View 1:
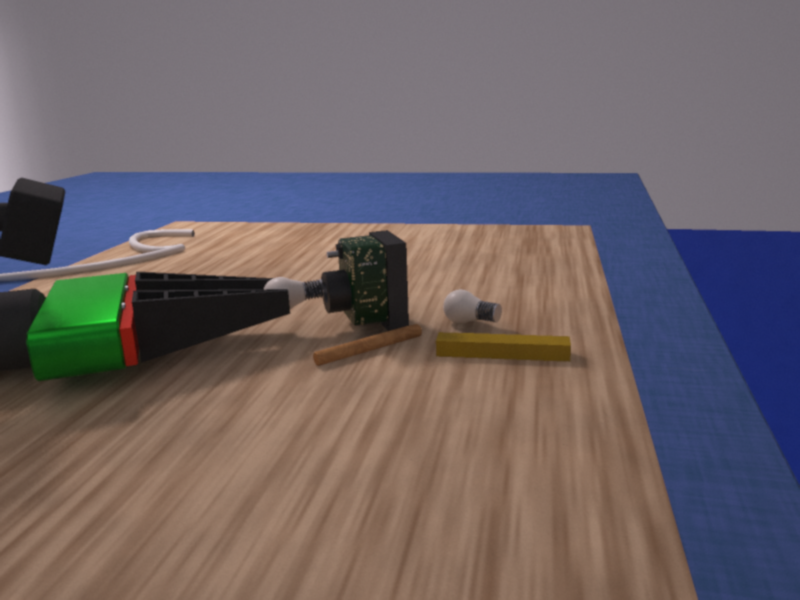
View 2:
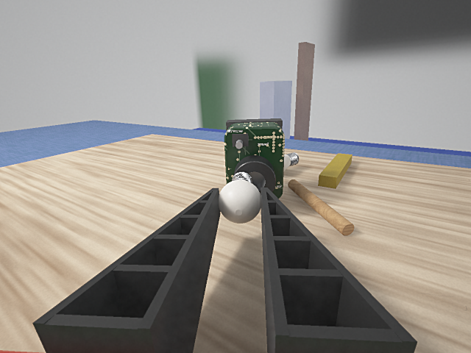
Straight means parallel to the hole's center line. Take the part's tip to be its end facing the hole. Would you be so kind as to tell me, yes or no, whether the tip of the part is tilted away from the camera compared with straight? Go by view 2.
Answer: No
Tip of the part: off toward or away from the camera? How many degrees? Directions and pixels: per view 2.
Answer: Toward, 2°
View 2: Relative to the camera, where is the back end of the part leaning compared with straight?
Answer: Away from the camera
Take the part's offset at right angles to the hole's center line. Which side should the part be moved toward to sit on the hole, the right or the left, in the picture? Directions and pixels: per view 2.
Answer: right
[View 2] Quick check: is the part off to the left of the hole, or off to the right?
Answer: It's off to the left.
